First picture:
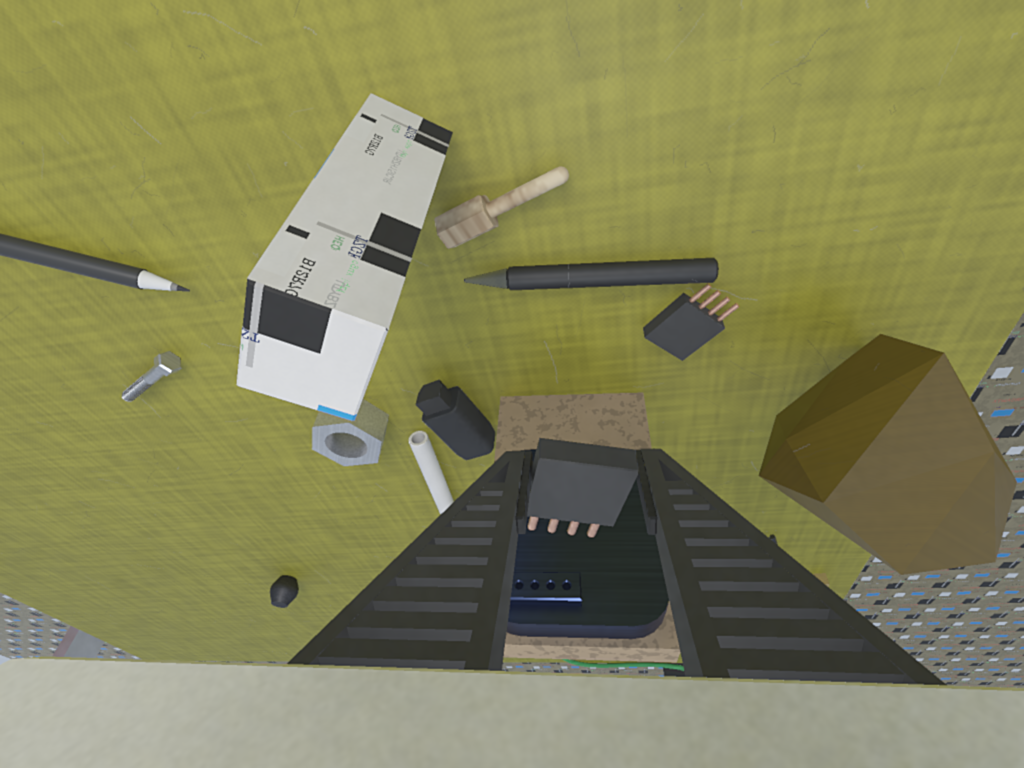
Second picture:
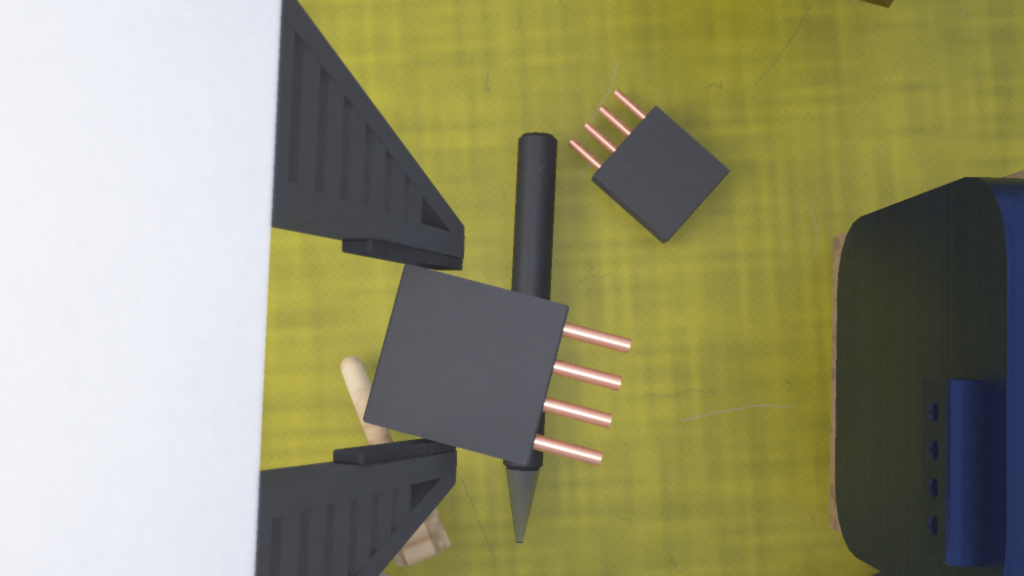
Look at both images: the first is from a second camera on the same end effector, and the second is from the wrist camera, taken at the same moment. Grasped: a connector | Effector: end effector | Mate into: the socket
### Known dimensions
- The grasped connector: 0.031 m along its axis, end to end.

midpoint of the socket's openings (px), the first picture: (542, 585)
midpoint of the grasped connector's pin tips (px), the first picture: (561, 530)
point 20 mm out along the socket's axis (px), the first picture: (538, 556)
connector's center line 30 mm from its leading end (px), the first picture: (587, 457)
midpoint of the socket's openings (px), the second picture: (933, 468)
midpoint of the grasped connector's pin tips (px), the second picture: (615, 402)
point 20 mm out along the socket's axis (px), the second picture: (786, 464)
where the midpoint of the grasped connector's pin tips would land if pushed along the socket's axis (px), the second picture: (947, 413)
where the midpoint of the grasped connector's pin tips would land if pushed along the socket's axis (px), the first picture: (567, 599)
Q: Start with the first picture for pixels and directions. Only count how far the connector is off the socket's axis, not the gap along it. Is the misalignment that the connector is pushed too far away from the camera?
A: No
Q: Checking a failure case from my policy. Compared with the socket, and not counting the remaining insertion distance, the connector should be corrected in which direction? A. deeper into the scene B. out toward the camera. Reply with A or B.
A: A
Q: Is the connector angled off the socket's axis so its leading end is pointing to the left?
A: yes
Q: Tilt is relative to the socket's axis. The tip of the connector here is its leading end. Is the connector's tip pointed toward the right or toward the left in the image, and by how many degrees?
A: Toward the left, 13°
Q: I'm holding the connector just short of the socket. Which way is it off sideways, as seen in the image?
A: Right.
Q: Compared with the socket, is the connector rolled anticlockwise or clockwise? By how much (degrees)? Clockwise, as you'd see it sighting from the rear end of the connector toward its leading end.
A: 0 degrees
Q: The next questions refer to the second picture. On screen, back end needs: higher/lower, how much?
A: Lower, 13°
